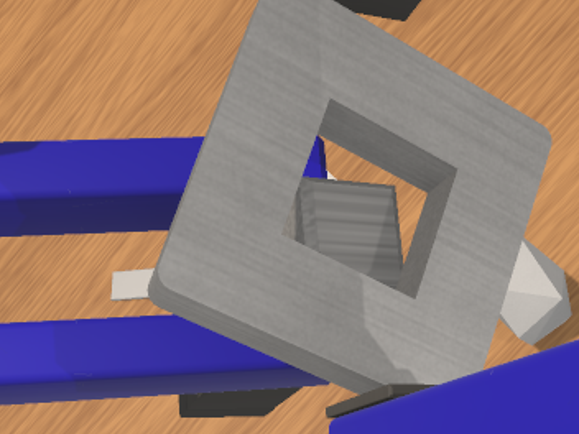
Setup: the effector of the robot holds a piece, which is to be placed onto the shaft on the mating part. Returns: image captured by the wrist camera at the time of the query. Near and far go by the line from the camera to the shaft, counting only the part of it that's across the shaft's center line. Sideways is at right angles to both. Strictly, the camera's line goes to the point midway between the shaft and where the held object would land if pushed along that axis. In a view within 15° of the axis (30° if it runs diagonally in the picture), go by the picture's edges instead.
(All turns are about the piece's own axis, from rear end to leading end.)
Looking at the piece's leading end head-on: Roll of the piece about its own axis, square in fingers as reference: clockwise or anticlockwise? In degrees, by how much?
anticlockwise, 22°
